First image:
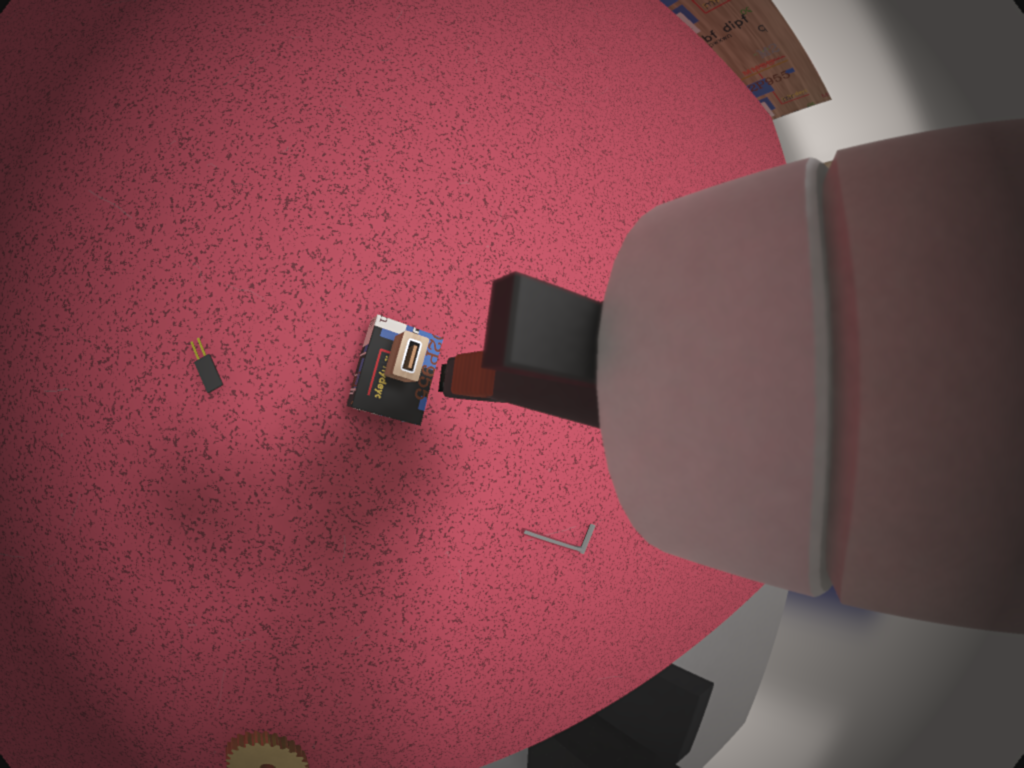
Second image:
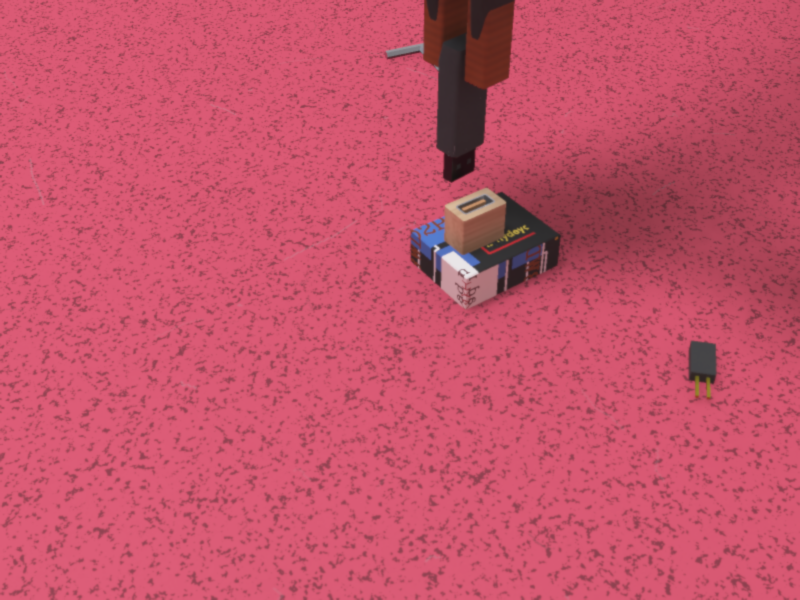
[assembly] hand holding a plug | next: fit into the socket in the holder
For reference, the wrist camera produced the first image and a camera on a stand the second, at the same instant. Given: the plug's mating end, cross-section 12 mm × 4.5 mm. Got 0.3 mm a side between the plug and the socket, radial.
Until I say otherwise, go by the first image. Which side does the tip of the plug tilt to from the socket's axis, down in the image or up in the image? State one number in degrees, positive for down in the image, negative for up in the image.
-1.4
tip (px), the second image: (458, 174)
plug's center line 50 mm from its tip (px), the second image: (464, 45)
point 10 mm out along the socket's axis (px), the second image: (476, 180)
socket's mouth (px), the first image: (411, 355)
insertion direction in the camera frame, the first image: [-0.54, 0.02, 0.84]
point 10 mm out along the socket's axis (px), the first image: (419, 353)
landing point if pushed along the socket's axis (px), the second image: (458, 177)
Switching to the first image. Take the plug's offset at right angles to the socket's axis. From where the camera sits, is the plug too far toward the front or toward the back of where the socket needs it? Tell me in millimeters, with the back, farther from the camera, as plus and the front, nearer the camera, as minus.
+12.5 mm
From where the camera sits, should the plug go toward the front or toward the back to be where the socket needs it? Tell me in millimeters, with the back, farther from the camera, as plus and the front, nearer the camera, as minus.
-12.5 mm
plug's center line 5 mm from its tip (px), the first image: (449, 378)
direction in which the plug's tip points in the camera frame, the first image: [-0.54, 0.00, 0.84]
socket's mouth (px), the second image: (475, 204)
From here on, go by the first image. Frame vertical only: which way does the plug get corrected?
Toward the top
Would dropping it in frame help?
No
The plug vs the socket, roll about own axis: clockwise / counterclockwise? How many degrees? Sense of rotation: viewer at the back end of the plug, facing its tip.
counterclockwise, 8.0°
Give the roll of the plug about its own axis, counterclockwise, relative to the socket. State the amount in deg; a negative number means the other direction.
+8.0
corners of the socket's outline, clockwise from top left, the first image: (409, 339), (420, 343), (412, 372), (401, 368)
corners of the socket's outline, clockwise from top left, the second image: (456, 206), (485, 194), (494, 201), (465, 213)
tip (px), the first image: (444, 378)
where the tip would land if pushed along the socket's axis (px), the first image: (443, 378)
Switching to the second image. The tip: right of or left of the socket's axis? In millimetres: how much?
left, 6.3 mm
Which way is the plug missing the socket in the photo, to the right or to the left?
It's missing it to the left.
